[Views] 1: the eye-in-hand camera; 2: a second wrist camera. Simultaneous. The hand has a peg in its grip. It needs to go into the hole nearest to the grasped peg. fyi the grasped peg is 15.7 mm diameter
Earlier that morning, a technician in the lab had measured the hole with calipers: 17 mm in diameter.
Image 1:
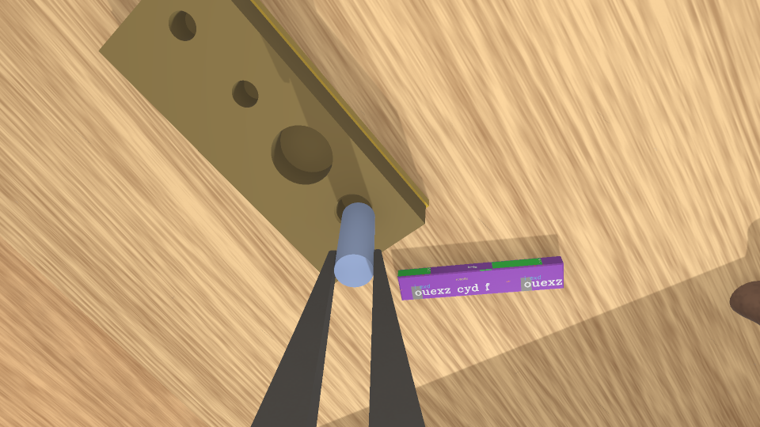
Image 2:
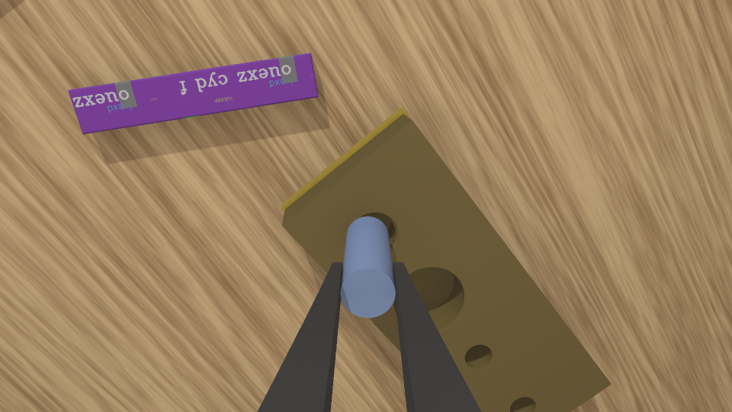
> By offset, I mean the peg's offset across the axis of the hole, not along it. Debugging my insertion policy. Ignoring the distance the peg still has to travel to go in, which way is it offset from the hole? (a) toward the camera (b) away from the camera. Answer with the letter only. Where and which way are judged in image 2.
a
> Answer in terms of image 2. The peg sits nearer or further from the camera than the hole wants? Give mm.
Nearer, 2.0 mm.
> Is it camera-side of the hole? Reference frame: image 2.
Yes.
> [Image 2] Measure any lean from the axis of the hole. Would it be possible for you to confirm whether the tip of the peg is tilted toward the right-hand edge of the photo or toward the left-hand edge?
It is tilted toward the right-hand edge.
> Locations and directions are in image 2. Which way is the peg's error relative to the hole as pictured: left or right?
Left
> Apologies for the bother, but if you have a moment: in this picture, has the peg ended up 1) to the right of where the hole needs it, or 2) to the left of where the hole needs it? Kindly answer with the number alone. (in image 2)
2
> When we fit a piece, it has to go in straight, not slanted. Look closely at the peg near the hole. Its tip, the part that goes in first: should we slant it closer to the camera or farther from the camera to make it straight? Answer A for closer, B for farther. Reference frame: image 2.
A
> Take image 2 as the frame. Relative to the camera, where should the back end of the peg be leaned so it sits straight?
Away from the camera
